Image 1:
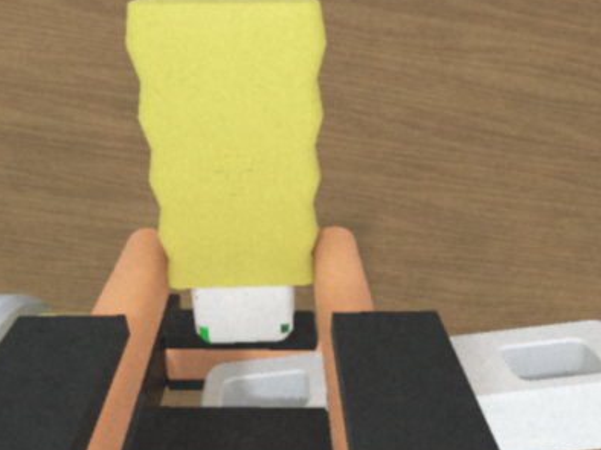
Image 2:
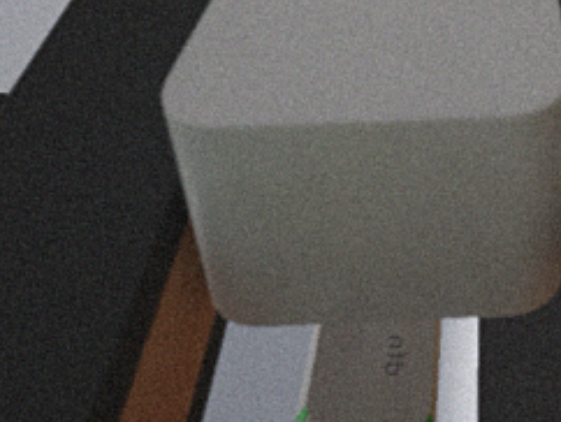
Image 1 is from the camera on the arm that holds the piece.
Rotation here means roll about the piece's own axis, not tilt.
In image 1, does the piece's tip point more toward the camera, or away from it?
away
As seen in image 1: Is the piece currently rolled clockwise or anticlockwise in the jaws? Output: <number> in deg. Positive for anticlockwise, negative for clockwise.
2
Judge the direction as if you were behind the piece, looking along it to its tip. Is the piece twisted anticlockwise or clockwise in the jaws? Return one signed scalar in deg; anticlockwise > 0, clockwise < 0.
2
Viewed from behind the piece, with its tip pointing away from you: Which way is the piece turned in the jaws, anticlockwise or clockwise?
anticlockwise
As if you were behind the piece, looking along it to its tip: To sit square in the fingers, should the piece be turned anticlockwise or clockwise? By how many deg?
clockwise, 2 deg
